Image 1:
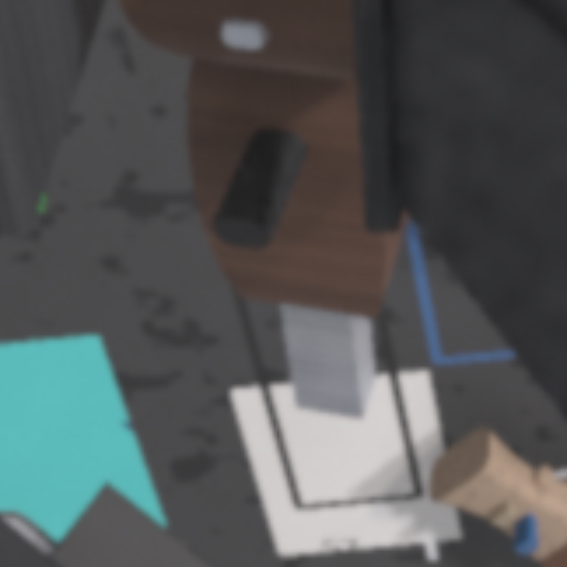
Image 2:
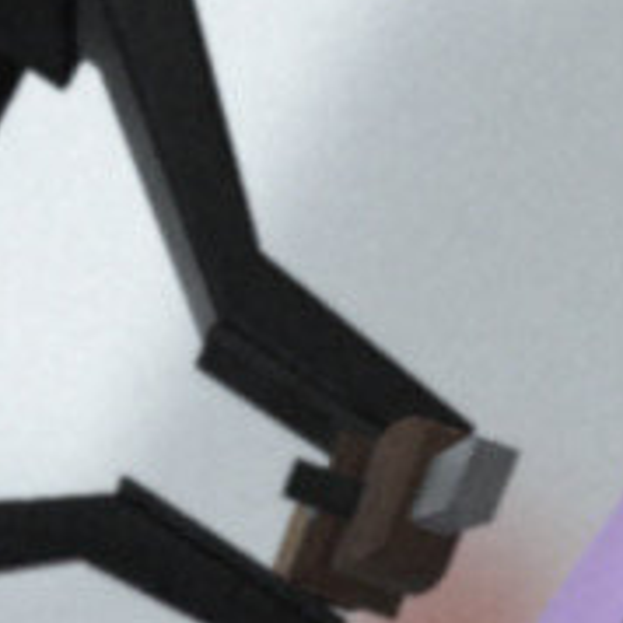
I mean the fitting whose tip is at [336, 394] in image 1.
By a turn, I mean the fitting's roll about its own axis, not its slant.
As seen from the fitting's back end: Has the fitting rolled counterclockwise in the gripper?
no
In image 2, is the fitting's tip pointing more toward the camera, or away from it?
toward
